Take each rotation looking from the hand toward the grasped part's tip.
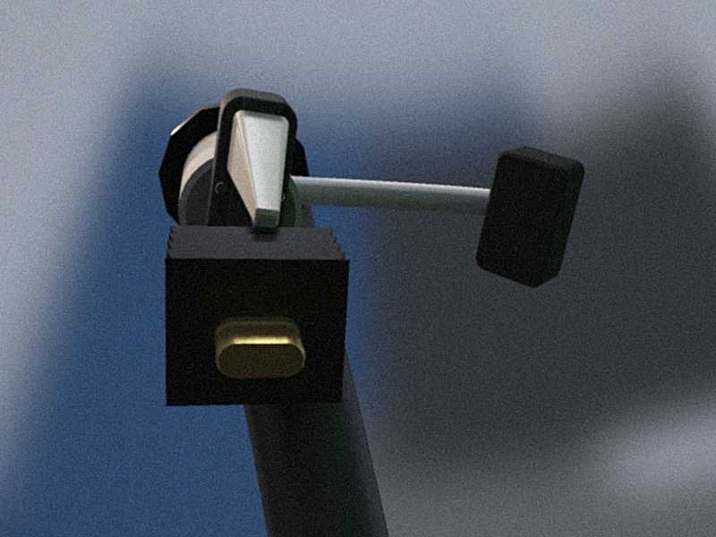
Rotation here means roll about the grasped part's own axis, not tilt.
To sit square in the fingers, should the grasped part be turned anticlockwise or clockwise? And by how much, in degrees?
Anticlockwise, 7°
